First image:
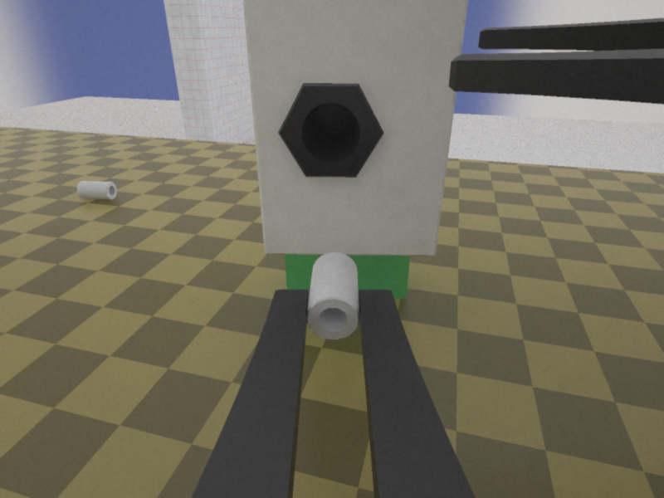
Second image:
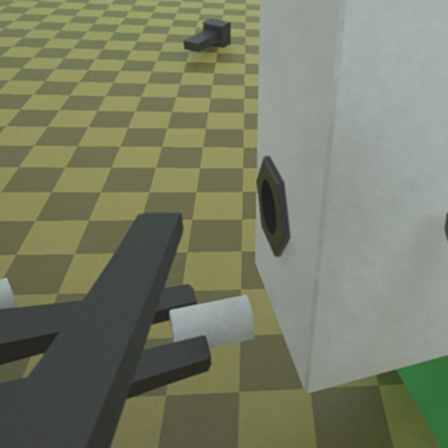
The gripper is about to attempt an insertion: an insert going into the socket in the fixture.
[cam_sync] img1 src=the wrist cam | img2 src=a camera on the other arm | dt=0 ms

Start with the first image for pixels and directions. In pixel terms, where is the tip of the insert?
(334, 271)
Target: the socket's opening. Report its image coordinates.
(330, 133)
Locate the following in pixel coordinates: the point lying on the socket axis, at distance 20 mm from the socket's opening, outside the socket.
(327, 159)
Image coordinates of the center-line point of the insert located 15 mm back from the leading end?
(333, 308)
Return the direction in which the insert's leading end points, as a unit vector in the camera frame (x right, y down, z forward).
[0.02, -0.46, 0.89]
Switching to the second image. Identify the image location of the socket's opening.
(268, 207)
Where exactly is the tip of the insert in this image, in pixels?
(249, 316)
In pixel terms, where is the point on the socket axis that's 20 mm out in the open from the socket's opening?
(177, 220)
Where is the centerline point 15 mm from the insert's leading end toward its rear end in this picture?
(188, 329)
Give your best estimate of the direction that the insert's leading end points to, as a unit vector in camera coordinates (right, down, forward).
[0.94, -0.11, 0.33]
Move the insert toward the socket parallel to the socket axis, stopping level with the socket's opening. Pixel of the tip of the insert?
(266, 313)
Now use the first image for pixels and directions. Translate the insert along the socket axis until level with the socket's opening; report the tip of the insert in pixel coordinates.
(335, 262)
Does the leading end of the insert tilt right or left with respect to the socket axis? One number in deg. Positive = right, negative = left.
0
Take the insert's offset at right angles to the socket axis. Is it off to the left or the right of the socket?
right
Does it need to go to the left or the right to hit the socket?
left
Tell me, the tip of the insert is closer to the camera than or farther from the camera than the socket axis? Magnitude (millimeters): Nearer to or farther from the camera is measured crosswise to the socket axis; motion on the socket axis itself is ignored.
farther, 32.1 mm
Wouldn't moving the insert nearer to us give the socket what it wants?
Yes
